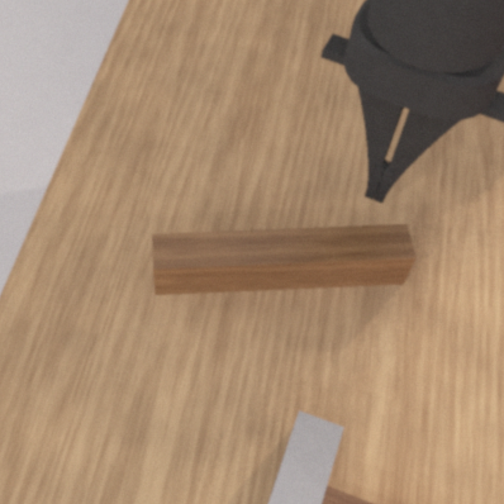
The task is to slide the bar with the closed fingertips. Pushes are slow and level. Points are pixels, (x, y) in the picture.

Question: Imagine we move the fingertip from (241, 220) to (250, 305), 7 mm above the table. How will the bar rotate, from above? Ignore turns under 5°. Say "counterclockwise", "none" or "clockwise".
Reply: counterclockwise
